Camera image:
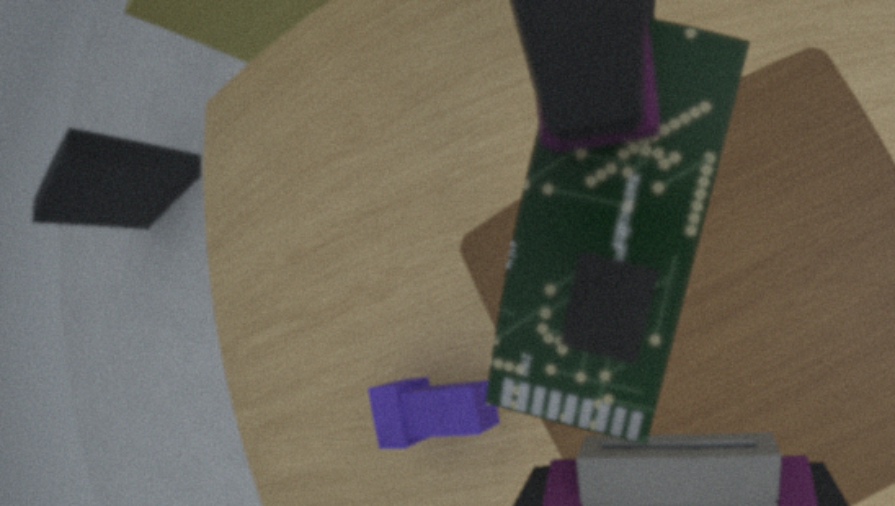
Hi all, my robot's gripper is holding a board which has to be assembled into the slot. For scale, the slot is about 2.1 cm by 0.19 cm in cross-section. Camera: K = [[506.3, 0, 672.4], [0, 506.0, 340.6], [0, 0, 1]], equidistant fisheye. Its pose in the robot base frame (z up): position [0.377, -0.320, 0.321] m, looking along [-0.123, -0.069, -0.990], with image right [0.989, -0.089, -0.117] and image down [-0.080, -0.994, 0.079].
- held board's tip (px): (565, 422)
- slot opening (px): (678, 445)
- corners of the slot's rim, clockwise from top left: (601, 442), (755, 440), (757, 446), (600, 448)
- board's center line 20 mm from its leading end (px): (598, 262)
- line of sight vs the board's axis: 65 degrees
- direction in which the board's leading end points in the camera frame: [-0.24, 0.94, 0.22]
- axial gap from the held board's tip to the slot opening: 5.6 mm
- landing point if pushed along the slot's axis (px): (569, 462)
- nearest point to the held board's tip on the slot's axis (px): (678, 406)

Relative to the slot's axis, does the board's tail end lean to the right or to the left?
right

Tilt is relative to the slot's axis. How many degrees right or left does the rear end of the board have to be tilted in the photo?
15° left.

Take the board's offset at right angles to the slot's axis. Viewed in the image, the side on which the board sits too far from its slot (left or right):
Left

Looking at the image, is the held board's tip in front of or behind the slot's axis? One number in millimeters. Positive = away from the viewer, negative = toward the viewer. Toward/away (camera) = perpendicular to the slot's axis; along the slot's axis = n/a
-3.5

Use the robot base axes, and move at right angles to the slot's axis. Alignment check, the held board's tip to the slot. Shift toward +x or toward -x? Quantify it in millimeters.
13.3 mm +x

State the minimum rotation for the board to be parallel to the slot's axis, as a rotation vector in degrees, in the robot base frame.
[2, -3, 15]

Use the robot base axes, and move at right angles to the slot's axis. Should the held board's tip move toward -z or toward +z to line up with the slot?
-z

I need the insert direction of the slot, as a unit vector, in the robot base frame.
[-0.09, -0.98, -0.16]

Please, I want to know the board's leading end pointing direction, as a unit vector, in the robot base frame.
[-0.34, -0.93, -0.12]

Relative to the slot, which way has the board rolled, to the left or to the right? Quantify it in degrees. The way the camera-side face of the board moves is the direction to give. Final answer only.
0 degrees
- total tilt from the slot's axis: 15 degrees
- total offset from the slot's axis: 14.8 mm
